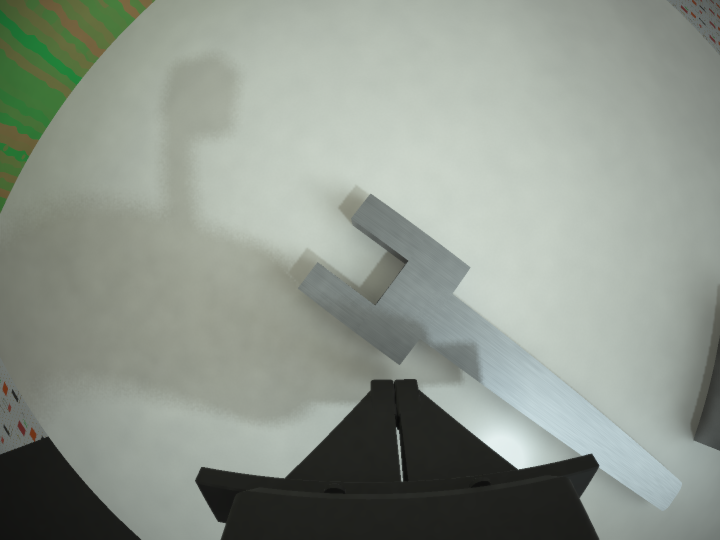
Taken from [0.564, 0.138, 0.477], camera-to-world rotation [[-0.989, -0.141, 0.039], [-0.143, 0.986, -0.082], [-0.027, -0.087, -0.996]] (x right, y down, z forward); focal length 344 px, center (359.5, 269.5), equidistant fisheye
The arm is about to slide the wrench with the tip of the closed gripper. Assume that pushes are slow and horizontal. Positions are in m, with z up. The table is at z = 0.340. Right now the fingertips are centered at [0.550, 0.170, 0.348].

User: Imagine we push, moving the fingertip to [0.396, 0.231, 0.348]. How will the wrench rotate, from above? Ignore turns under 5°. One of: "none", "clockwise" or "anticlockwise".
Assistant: none
